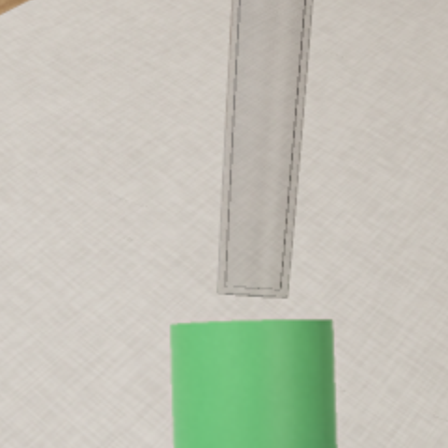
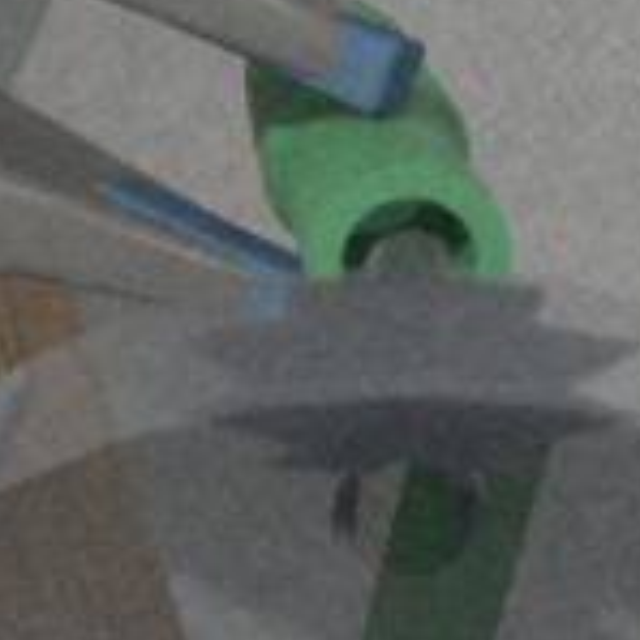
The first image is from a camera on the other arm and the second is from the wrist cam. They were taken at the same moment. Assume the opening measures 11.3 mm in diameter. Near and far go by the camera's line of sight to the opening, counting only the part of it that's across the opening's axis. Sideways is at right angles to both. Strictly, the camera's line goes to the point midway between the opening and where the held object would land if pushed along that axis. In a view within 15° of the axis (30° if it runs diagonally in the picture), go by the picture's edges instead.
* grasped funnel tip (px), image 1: (252, 295)
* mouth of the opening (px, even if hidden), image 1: (251, 322)
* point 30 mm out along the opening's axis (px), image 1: (243, 51)
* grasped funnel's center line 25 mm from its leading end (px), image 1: (268, 62)
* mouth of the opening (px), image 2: (409, 263)
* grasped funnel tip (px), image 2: (410, 274)
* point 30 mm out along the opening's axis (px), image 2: (463, 390)
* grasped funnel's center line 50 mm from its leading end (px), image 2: (409, 582)
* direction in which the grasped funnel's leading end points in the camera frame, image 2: [-0.01, -0.37, 0.93]
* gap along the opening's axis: 0.0029 m
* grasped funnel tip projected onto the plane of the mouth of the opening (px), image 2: (405, 264)
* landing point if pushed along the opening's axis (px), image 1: (253, 322)
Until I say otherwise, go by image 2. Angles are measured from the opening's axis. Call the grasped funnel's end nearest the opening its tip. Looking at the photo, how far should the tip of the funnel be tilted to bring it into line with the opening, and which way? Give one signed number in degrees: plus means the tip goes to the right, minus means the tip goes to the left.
-7.8°
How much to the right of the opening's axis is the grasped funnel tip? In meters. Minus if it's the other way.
-0.0003
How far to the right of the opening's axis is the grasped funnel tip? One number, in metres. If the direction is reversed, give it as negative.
-0.0003
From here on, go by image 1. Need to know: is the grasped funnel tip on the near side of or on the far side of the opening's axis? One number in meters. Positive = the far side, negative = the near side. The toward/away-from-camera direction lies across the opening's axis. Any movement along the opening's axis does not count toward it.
-0.0002
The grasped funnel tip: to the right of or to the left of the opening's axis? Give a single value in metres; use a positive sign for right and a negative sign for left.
0.0002
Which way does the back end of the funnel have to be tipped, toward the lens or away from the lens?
Away from the lens
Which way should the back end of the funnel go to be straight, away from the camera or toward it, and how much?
Away from the camera, 5.5 degrees.
